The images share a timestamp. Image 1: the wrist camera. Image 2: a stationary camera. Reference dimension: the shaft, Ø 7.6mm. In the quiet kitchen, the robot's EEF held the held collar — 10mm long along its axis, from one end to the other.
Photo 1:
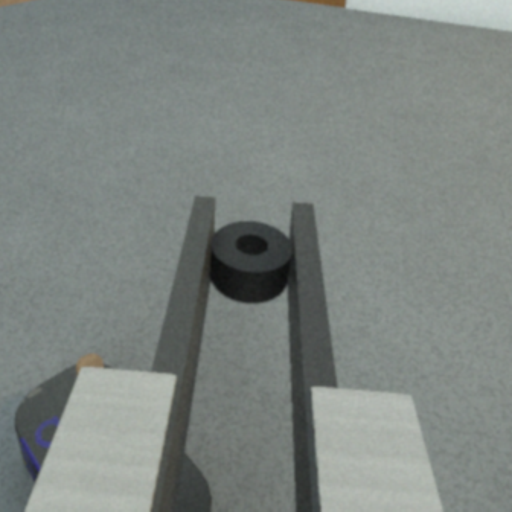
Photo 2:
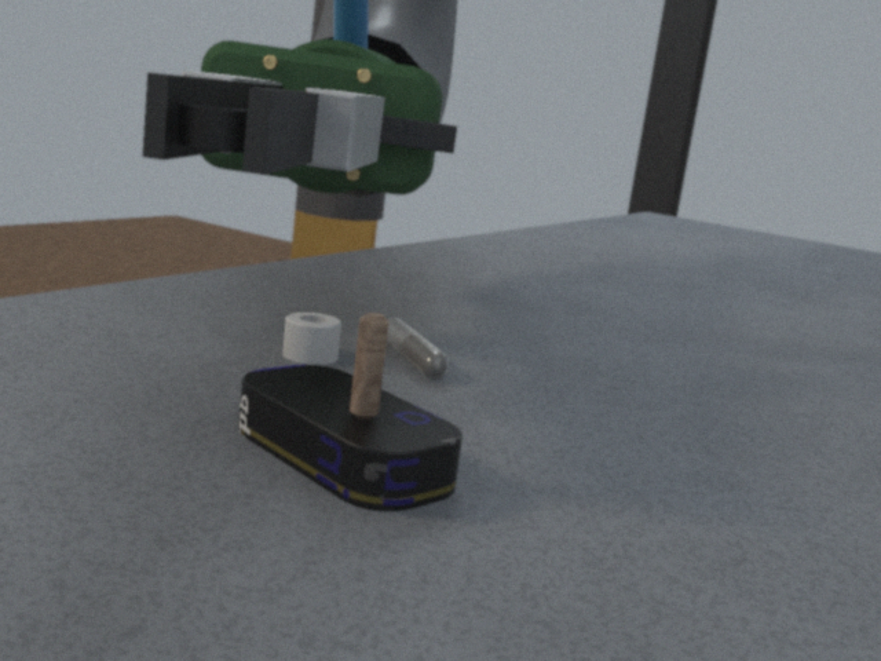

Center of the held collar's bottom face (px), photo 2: (218, 148)
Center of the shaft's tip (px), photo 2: (375, 314)
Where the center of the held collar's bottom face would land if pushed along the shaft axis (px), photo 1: (241, 376)
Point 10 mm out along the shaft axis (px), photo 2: (379, 276)
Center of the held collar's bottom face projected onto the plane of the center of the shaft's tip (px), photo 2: (208, 290)
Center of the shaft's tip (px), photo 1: (89, 360)
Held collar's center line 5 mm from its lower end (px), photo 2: (219, 128)
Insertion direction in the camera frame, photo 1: [-0.04, 0.89, 0.45]
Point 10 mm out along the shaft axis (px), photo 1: (86, 335)
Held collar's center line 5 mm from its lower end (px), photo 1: (250, 260)
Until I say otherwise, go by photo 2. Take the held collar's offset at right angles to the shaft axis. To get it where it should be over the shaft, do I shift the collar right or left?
right
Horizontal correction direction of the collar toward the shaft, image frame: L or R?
R
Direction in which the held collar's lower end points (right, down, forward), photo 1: [-0.06, 0.89, 0.45]
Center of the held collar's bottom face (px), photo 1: (248, 276)
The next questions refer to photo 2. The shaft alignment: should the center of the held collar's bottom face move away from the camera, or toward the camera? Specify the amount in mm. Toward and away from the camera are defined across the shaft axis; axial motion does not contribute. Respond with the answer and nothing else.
Toward, 10.1 mm
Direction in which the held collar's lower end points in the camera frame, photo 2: [-0.10, 0.97, 0.24]
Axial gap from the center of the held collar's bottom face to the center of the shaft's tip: 36.6 mm
